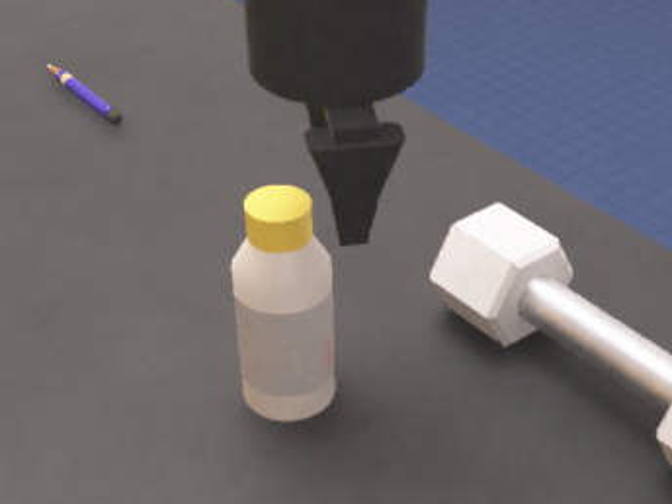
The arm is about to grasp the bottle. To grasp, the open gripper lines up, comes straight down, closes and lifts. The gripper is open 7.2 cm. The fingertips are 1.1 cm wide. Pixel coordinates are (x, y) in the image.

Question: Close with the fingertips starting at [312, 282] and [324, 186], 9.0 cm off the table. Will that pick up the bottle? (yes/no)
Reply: no
